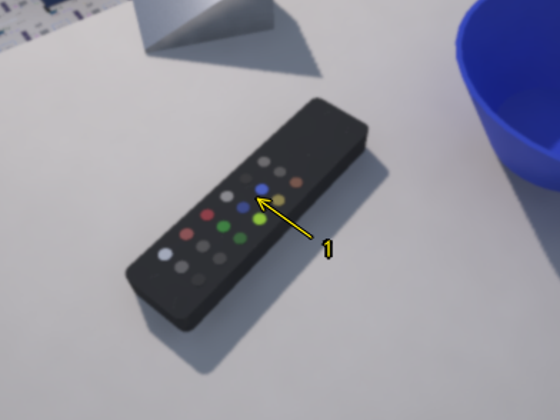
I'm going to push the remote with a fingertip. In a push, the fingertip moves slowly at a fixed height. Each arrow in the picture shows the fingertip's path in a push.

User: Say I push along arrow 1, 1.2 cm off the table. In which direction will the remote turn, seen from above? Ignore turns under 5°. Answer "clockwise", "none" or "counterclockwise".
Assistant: none
